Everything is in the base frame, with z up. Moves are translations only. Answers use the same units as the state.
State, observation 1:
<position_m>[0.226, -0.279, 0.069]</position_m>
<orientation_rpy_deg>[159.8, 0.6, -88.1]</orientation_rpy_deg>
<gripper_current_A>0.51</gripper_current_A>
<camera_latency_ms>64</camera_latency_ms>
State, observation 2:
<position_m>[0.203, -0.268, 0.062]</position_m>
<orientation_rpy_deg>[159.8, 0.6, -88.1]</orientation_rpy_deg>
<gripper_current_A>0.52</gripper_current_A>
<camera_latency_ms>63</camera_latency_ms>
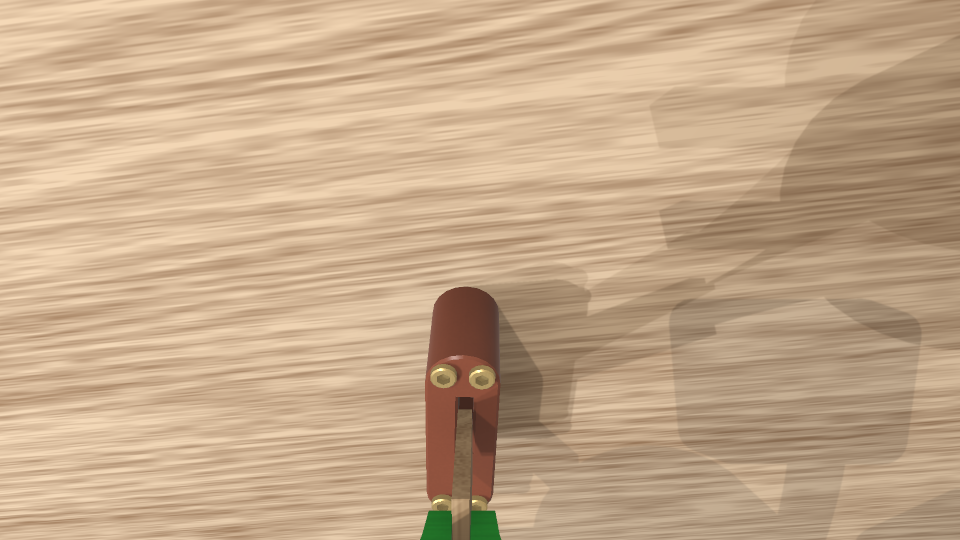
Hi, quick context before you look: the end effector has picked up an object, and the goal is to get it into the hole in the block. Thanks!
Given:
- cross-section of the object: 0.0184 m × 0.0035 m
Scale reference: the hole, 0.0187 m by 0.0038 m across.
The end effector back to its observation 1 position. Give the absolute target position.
[0.226, -0.279, 0.069]
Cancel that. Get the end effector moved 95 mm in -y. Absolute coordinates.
[0.203, -0.363, 0.062]
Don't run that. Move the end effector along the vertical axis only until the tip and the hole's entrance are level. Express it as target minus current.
[0.000, 0.000, -0.003]
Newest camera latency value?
63 ms
